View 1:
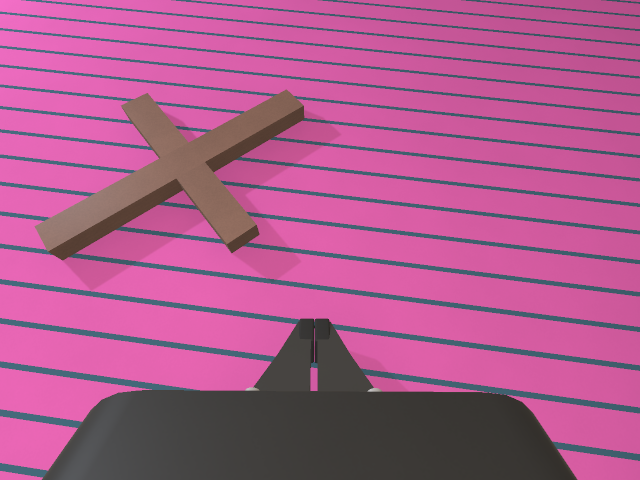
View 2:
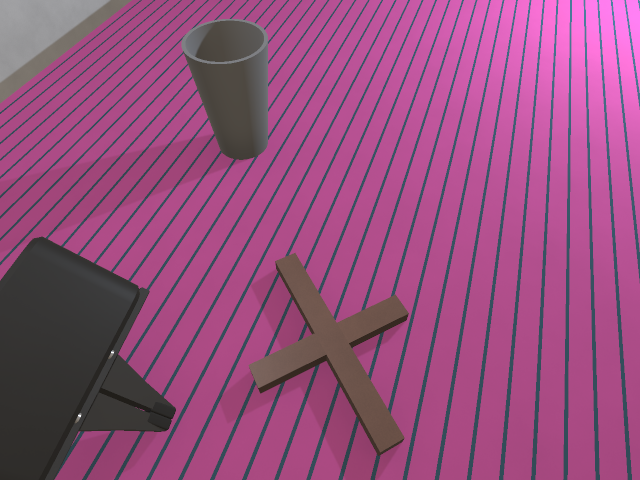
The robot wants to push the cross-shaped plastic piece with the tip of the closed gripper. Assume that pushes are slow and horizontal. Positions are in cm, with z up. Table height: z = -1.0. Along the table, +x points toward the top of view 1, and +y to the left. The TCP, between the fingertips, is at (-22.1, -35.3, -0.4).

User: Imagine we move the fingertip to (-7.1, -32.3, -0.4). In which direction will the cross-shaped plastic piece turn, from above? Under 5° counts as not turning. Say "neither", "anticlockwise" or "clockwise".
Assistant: anticlockwise

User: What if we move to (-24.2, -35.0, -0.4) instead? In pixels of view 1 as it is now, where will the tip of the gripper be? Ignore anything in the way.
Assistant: (307, 379)

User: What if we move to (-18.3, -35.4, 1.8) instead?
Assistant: (319, 225)
